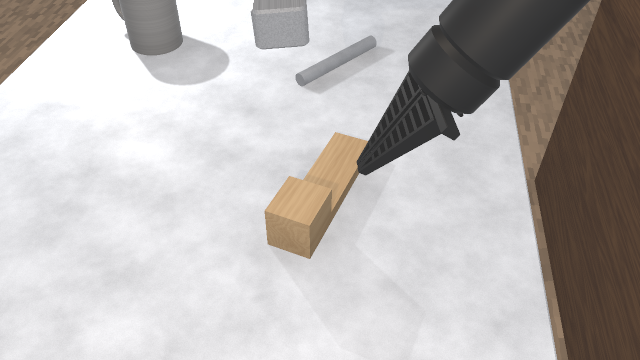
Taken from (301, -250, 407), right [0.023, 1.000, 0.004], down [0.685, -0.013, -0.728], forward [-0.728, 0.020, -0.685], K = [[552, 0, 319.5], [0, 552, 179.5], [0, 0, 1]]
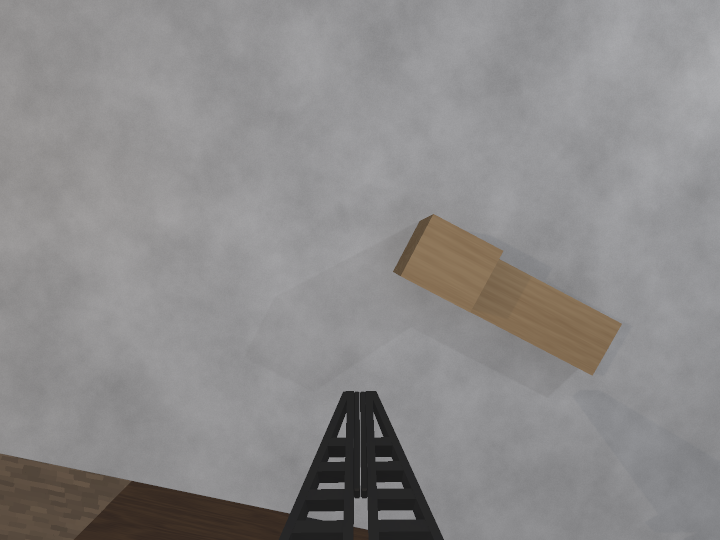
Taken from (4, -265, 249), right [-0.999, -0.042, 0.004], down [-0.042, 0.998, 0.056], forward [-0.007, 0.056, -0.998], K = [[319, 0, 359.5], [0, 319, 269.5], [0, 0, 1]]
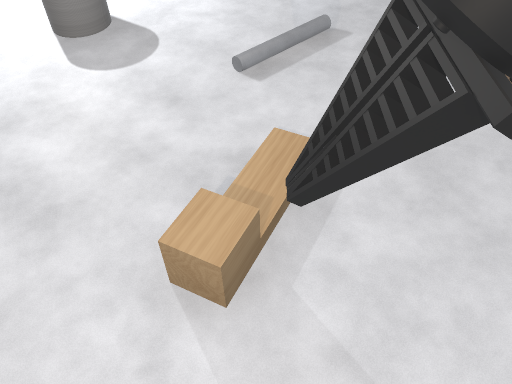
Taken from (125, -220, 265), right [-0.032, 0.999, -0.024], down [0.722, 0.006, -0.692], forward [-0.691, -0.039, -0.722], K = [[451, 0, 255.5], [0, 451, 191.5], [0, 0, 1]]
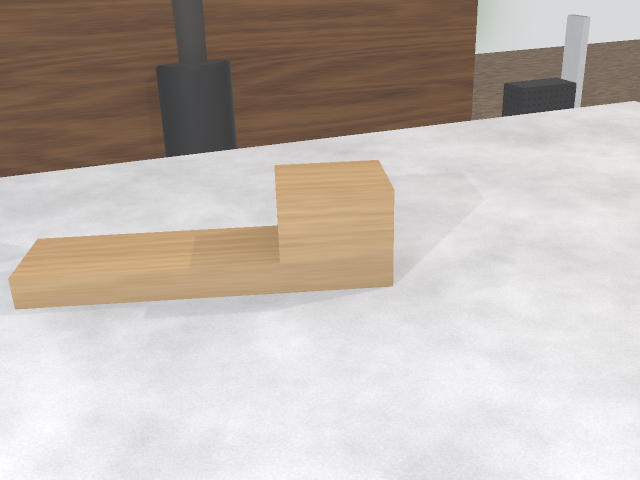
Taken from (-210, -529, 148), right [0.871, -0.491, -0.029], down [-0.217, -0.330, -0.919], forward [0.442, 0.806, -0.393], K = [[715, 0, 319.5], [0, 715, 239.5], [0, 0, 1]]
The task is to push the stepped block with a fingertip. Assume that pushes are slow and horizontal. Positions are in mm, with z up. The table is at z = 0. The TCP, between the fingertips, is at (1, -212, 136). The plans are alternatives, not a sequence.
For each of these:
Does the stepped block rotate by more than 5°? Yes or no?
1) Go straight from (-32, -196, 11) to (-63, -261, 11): Yes
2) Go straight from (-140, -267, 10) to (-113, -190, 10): Yes
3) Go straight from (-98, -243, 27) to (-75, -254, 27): No
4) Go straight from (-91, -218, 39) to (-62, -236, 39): Yes
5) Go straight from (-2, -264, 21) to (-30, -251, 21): No
